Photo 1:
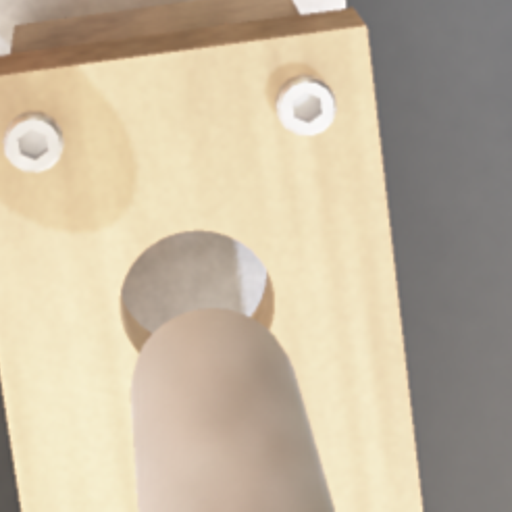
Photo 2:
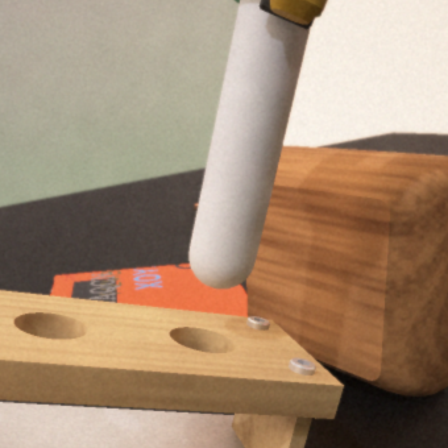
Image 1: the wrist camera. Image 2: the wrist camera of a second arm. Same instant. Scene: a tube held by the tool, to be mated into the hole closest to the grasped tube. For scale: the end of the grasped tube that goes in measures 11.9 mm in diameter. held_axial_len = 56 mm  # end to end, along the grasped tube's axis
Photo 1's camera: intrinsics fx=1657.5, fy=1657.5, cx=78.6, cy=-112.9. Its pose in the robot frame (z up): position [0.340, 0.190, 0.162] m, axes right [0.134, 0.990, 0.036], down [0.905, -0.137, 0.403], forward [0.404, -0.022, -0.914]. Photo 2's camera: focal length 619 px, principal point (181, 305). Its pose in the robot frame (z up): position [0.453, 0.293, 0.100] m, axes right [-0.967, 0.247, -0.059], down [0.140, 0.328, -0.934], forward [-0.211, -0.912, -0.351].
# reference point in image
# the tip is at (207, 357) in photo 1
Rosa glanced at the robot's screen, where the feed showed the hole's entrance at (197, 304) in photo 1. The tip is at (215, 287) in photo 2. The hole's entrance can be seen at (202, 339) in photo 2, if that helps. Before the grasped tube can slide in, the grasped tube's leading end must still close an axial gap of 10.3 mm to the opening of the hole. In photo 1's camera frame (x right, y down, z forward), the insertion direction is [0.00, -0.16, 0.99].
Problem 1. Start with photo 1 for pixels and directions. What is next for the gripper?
It's lined up and straight, so slide it straight in.
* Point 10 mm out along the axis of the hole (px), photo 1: (206, 359)
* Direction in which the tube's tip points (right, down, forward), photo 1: [0.00, -0.16, 0.99]
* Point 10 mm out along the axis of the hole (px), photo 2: (213, 288)
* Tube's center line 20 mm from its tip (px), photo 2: (239, 176)
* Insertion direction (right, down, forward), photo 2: [-0.19, 0.94, 0.29]
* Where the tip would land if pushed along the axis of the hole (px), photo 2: (203, 339)
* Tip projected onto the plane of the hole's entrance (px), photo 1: (197, 301)
